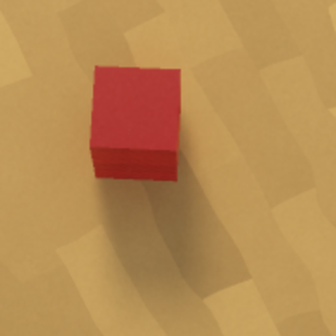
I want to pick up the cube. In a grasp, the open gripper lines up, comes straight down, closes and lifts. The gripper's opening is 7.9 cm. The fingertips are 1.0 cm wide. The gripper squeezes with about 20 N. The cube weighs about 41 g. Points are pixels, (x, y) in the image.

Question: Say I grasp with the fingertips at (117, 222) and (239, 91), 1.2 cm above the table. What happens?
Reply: It slips out as the fingers close.
